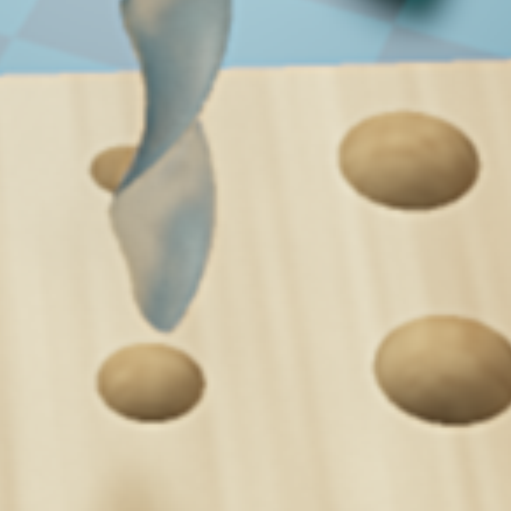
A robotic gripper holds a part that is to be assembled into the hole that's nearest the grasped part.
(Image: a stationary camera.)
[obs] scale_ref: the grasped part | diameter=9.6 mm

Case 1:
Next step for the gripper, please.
It's lined up and straight, so push it straight in.
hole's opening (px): (150, 382)
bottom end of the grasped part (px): (156, 295)
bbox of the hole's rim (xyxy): [95, 342, 205, 423]
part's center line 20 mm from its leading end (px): (167, 131)
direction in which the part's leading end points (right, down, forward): [-0.08, 0.81, 0.58]
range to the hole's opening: 39.8 cm
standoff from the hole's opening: 11.0 mm
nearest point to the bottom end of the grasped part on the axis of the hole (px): (156, 296)
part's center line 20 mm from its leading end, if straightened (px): (168, 130)
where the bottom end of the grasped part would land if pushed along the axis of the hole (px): (150, 381)
